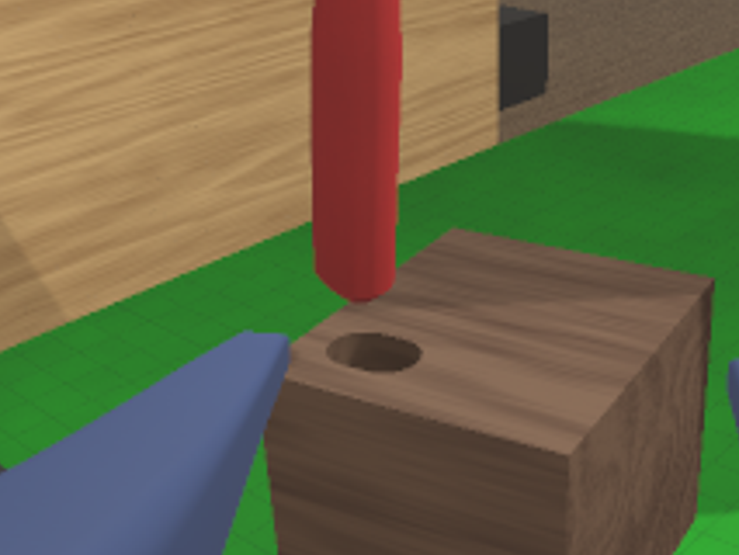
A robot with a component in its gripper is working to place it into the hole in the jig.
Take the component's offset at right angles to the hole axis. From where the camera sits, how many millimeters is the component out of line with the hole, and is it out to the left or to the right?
3.0 mm, to the left
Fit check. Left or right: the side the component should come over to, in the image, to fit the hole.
Right
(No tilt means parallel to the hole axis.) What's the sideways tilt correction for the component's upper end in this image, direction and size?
Left, 3°
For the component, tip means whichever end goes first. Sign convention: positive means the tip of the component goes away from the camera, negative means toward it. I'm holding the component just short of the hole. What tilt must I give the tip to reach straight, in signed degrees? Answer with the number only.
-17
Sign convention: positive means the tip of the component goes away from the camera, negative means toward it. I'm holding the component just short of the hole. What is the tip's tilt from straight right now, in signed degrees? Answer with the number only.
17
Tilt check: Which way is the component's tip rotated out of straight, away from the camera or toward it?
The tip is rotated 17° away from the camera.
